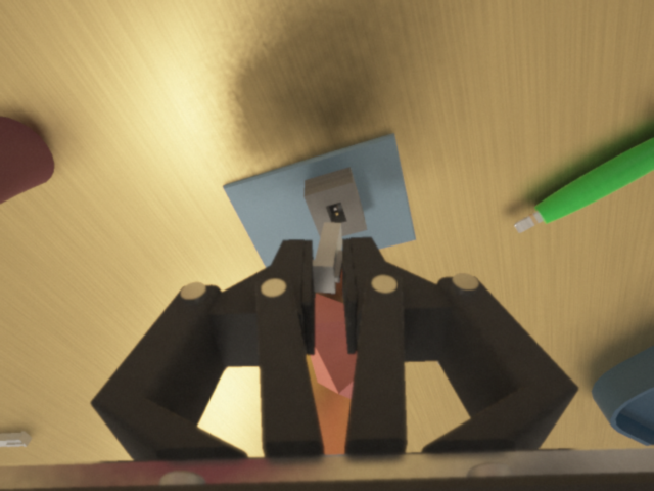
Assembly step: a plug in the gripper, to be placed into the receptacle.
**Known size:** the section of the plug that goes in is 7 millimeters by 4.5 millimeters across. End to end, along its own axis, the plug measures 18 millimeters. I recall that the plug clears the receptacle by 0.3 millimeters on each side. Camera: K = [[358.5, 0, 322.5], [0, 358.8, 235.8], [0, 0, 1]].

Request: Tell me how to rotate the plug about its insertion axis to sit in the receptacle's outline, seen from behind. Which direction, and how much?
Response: Counterclockwise, 14 degrees

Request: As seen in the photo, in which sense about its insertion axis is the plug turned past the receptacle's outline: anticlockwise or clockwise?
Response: clockwise

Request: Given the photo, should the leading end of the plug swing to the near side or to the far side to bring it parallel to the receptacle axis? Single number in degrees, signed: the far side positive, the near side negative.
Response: +3

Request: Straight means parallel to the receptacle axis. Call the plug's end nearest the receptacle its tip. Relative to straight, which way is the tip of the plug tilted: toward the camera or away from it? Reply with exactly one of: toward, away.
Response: toward

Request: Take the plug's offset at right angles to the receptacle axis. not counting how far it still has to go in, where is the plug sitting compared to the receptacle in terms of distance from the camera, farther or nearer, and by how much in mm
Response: nearer, 5 mm

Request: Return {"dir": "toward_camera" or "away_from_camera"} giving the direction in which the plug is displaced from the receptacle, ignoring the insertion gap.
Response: {"dir": "toward_camera"}

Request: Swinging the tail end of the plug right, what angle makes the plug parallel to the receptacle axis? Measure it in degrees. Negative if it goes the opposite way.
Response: +10

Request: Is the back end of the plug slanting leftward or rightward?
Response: It slants leftward.

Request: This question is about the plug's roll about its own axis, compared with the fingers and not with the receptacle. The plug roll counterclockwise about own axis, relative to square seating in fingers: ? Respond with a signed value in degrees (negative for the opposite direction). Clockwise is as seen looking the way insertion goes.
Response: +2

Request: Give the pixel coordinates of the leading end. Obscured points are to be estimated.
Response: x=333, y=232

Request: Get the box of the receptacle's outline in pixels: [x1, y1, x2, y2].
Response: [325, 201, 347, 225]

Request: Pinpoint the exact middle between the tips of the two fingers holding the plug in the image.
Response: x=328, y=264

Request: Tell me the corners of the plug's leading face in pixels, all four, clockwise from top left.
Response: x=324, y=221, x=341, y=222, x=342, y=242, x=326, y=242

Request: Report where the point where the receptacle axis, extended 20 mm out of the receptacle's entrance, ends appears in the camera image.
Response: x=339, y=252

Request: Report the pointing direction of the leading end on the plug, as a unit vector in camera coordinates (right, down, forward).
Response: [0.15, -0.62, 0.77]

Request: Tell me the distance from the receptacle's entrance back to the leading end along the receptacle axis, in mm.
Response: 18

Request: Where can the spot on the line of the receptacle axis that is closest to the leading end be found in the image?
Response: x=339, y=248

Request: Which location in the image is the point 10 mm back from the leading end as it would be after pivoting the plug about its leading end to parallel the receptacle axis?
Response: x=335, y=255

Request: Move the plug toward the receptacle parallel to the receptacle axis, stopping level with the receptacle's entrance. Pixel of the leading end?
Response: x=331, y=199
